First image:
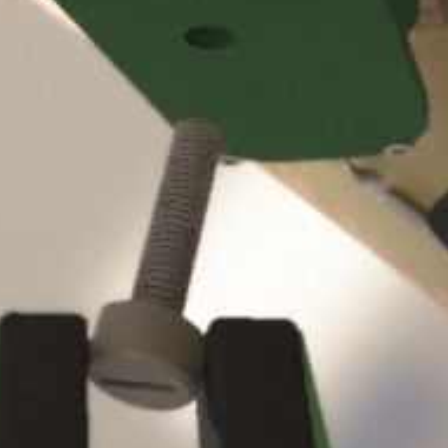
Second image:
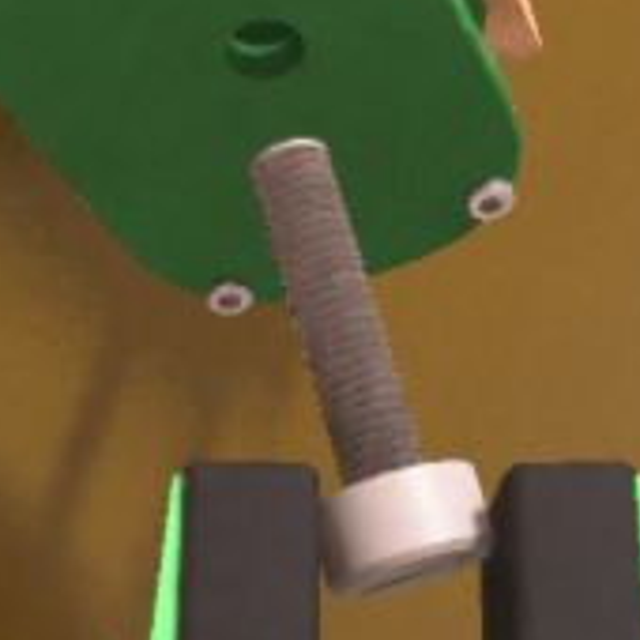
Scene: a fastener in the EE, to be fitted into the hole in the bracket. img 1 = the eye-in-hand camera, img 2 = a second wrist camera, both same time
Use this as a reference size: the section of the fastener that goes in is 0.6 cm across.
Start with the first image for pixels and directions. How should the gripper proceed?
Tilt the fastener's rear end 9.0° to the right and 17.2° further from the camera, pivoting on its tip. Move the fastener 0.8 mm to the right. Then push it straight in.
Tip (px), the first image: (199, 133)
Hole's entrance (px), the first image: (209, 37)
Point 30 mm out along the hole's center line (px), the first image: (201, 280)
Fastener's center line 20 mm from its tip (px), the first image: (163, 279)
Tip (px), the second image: (287, 159)
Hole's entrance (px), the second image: (264, 50)
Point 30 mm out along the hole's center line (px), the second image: (296, 356)
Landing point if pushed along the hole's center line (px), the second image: (274, 44)
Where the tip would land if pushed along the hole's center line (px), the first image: (202, 39)
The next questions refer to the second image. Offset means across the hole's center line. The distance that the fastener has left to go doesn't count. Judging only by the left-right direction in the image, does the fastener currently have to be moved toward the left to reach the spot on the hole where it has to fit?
Yes
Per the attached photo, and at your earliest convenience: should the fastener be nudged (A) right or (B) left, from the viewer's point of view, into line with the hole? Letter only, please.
B
